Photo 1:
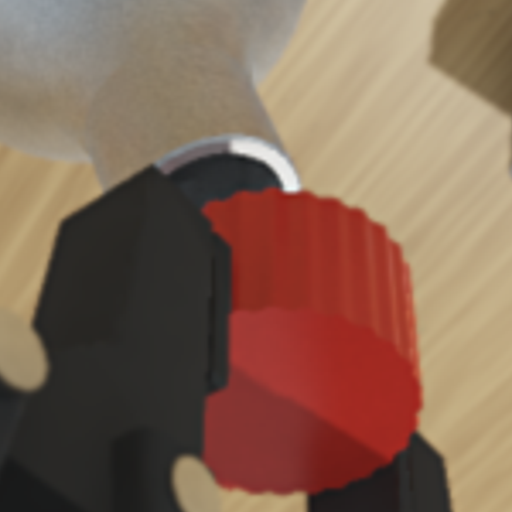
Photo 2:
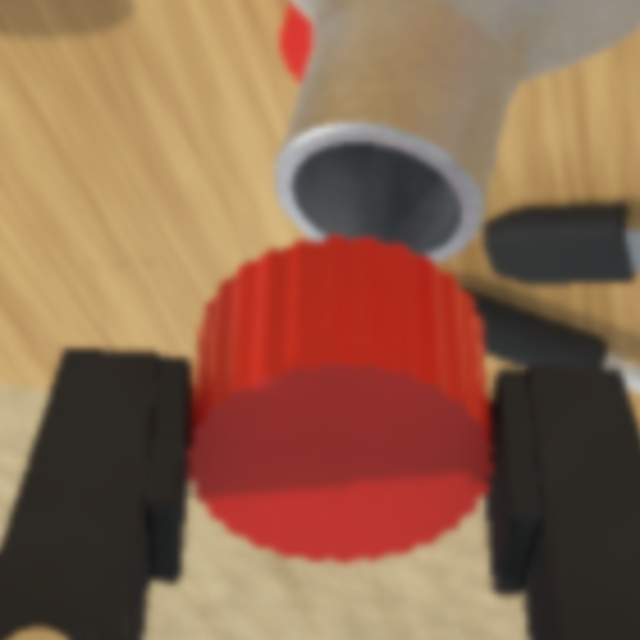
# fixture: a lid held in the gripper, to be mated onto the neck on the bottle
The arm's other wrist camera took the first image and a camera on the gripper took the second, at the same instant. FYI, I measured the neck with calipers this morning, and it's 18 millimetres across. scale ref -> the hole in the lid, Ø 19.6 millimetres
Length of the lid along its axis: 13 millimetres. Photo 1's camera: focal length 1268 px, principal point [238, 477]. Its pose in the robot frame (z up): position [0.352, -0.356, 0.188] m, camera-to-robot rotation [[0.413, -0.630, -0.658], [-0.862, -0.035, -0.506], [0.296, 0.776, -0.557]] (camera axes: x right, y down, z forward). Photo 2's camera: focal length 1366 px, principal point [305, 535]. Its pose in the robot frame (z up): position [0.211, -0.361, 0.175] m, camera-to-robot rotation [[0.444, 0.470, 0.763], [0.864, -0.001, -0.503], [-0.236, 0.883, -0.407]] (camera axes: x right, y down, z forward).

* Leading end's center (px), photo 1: [278, 293]
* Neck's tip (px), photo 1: [212, 215]
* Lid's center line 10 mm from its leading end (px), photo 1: [278, 378]
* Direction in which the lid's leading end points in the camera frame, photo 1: [0.01, -0.79, 0.61]
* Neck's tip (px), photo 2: [375, 203]
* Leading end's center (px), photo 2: [339, 347]
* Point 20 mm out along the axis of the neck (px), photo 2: [320, 403]
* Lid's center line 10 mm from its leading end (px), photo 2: [339, 437]
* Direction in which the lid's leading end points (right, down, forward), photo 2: [0.01, -0.79, 0.61]
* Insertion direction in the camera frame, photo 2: [0.24, -0.88, 0.41]
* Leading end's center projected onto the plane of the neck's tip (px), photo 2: [373, 223]
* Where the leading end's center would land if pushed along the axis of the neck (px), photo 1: [235, 198]
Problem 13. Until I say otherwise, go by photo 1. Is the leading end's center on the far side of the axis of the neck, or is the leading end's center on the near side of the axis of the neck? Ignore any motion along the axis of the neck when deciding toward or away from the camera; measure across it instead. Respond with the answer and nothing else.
Near side
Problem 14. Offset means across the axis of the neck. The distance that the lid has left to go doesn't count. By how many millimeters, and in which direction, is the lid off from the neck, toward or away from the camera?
0.9 mm toward the camera
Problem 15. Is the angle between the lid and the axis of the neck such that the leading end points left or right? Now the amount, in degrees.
Right, 17°
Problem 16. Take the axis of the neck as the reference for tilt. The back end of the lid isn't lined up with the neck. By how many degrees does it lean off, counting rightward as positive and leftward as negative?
-17°
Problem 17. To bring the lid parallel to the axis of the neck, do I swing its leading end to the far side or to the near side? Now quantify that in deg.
Near side, 8°
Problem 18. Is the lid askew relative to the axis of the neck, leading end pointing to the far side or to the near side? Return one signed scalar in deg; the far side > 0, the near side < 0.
8
